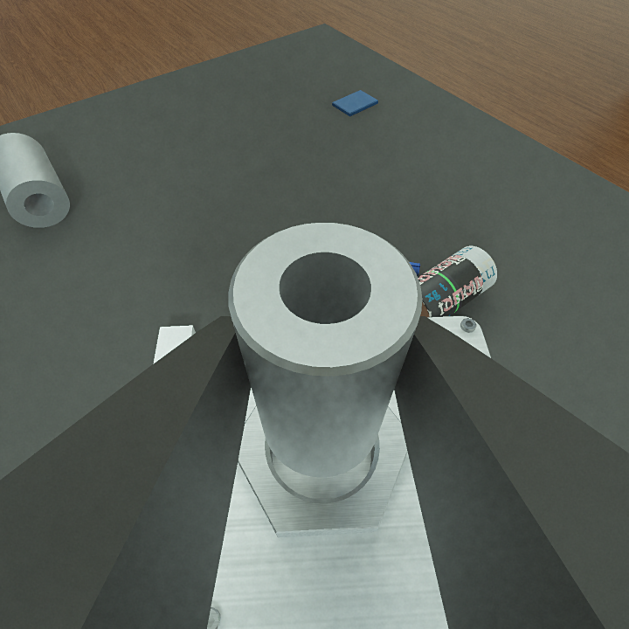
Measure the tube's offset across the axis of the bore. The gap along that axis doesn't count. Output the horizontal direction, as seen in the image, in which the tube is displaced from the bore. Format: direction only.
left
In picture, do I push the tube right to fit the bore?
Yes
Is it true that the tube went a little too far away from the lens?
No
